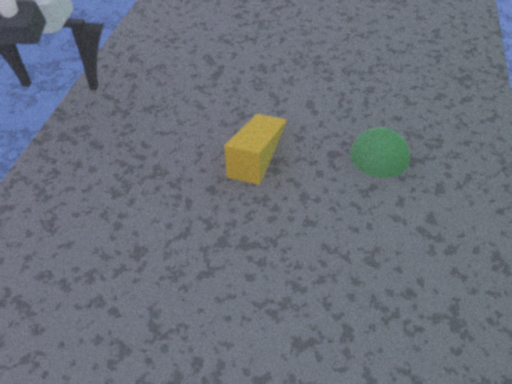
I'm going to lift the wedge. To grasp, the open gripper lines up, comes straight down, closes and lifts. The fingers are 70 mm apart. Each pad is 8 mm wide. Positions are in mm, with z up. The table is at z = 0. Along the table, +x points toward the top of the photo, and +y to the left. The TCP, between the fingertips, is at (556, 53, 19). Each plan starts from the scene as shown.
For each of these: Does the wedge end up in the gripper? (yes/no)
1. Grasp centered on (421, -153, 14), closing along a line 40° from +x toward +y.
no
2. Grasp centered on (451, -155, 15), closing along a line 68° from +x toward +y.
yes
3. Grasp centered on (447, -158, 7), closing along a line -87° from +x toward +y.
yes
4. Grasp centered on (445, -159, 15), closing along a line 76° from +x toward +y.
yes
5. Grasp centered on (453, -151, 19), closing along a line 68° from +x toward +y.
yes
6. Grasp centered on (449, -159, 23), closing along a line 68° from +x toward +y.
yes
